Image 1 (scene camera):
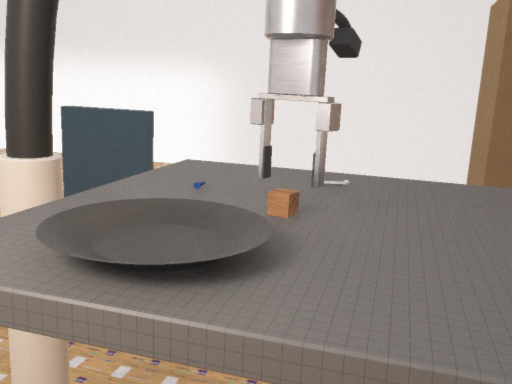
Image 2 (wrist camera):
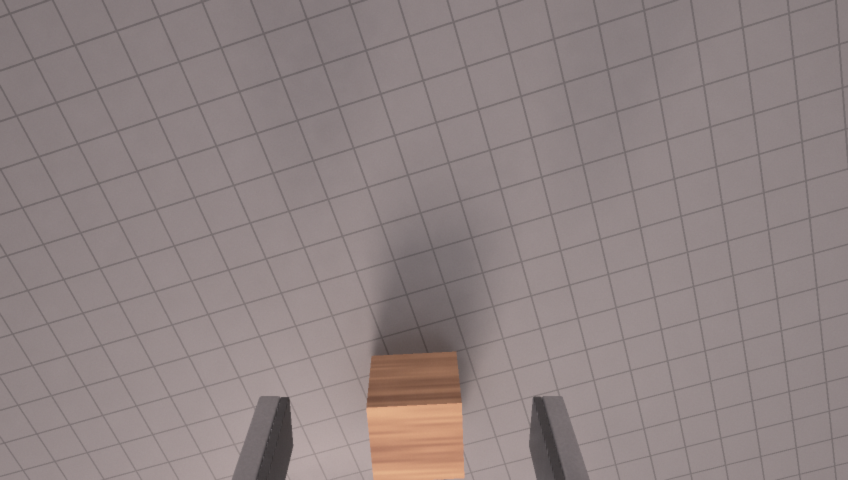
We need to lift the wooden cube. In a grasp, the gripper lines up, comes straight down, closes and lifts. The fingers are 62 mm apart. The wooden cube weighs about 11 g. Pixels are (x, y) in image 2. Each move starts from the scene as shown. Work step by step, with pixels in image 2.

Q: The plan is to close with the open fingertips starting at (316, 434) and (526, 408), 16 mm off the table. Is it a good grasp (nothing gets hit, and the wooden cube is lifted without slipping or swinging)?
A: Way in: clear.
The fingers overlap it by 10 mm from their tips.
Width at the pads: 26 mm
Once gripped, the pads press on it head-on.
Weight: about 11 g
Center of mass: (416, 414), 0 mm horizontally from the middle of where it's gripped
The pads can hold that.
Answer: Yes

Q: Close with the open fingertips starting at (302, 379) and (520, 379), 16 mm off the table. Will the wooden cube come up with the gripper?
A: Way in: clear.
The fingers overlap it by 10 mm from their tips.
Width at the pads: 25 mm
Once gripped, the pads press on it head-on.
Weight: about 11 g
Center of mass: (416, 414), 11 mm horizontally from the middle of where it's gripped
The pads can hold that.
Answer: Yes

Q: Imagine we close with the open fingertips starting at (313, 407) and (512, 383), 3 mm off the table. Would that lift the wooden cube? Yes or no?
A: Way in: clear.
The fingers overlap it by 23 mm from their tips.
Width at the pads: 26 mm
Once gripped, the pads press on it head-on.
Weight: about 11 g
Center of mass: (416, 414), 1 mm horizontally from the middle of where it's gripped
The pads can hold that.
Answer: Yes

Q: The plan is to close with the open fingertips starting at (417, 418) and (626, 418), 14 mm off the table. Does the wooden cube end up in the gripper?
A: Way in: a finger hits the wooden cube at (411, 466).
Answer: No

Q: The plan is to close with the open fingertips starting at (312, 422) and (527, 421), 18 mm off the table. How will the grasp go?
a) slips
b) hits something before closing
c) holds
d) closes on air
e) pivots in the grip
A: Way in: clear.
The fingers overlap it by 8 mm from their tips.
Width at the pads: 26 mm
Once gripped, the pads press on it head-on.
Weight: about 11 g
Center of mass: (416, 414), 2 mm horizontally from the middle of where it's gripped
The pads can hold that.
Answer: c

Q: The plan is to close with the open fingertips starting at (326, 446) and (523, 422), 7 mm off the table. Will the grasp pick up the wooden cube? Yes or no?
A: Way in: clear.
The fingers overlap it by 19 mm from their tips.
Width at the pads: 26 mm
Once gripped, the pads press on it head-on.
Weight: about 11 g
Center of mass: (416, 414), 11 mm horizontally from the middle of where it's gripped
The pads can hold that.
Answer: Yes
